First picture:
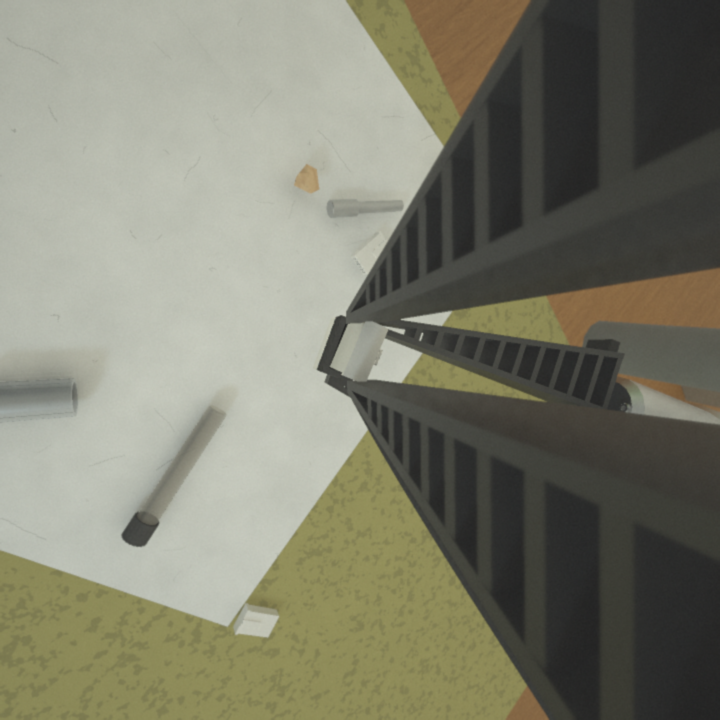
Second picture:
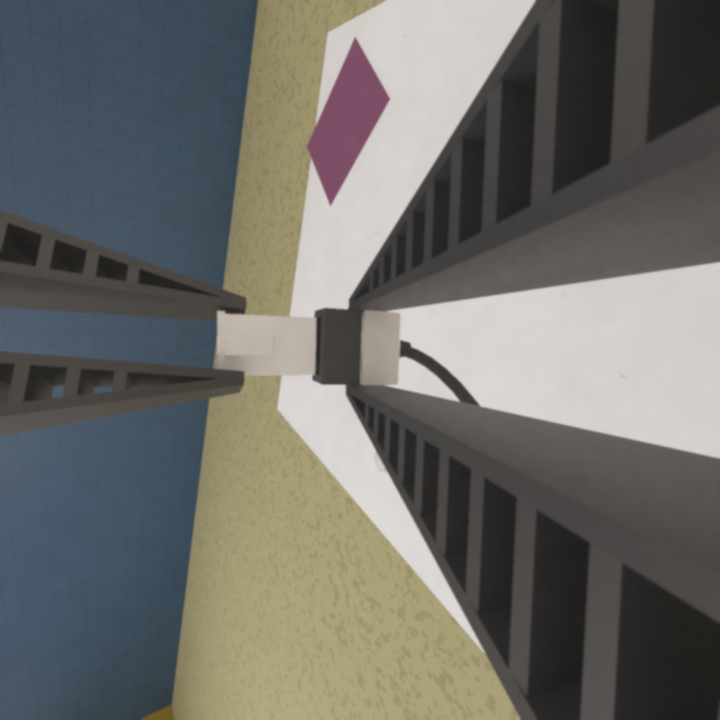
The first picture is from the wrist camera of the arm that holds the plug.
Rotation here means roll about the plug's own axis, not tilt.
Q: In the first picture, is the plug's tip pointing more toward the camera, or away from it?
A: Away
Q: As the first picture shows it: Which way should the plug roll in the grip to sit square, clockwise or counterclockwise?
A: Counterclockwise
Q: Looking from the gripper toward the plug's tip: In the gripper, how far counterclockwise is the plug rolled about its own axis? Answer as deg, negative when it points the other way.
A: -24
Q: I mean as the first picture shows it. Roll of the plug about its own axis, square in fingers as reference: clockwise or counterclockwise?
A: Clockwise
